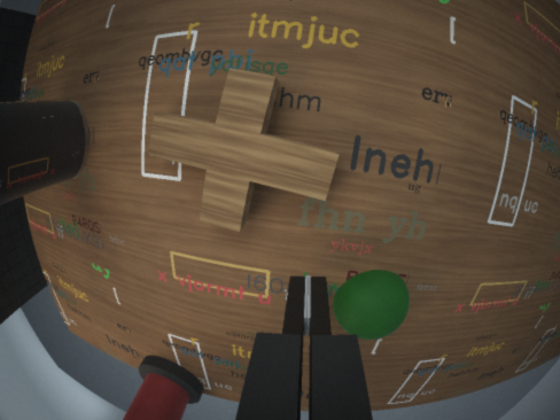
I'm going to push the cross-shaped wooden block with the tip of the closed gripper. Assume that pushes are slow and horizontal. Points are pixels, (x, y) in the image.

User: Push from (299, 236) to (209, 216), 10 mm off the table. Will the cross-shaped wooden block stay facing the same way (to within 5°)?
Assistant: No
